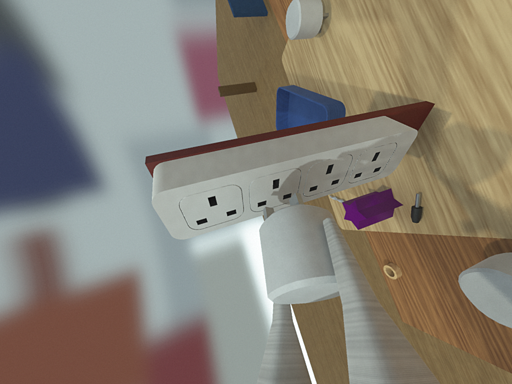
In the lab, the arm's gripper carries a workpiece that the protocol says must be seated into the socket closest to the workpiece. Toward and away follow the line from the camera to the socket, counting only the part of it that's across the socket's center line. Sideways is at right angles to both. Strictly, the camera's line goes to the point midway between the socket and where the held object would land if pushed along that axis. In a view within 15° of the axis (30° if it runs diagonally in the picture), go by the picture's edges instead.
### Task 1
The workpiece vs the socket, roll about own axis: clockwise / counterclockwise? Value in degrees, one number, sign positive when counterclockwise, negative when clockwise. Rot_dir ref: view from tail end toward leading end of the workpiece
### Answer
-24

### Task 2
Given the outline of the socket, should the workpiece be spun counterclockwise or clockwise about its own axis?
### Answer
Counterclockwise

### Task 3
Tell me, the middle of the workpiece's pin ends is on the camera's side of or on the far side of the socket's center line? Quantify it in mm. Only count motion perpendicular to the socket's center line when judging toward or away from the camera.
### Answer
2.5 mm to the camera's side

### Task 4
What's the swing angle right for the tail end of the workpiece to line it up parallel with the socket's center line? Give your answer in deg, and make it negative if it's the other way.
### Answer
15

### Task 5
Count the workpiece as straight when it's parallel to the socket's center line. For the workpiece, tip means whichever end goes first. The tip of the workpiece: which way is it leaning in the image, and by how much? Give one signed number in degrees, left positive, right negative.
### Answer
-15°
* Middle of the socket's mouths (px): (275, 191)
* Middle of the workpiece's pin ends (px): (288, 203)
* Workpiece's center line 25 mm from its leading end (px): (297, 236)
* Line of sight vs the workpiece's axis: 55°
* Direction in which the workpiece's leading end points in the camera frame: [-0.11, -0.75, 0.65]
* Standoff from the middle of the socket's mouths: 17.0 mm
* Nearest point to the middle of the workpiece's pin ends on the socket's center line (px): (285, 207)
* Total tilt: 15°
